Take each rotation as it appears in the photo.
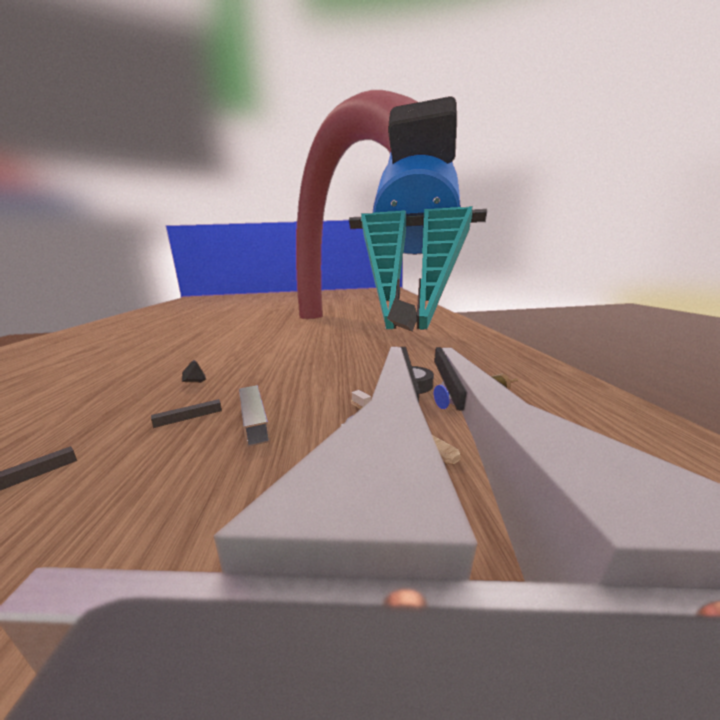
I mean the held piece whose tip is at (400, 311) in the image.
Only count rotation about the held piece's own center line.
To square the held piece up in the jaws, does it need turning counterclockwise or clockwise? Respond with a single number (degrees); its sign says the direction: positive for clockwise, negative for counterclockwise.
-19.4
